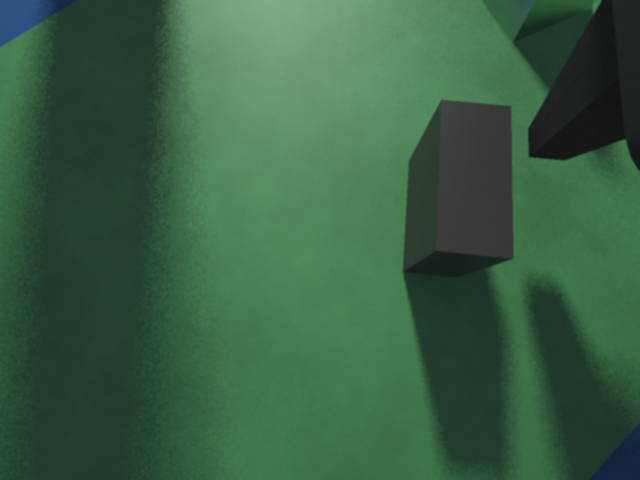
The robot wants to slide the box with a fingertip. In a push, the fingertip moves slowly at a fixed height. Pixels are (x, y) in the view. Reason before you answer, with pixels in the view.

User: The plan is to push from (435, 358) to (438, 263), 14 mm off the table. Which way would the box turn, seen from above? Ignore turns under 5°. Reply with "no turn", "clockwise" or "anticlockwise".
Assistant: Center of mass: (450, 199)
The line of the push goes through the center of mass.
That leaves almost no lever to turn it.
Answer: no turn
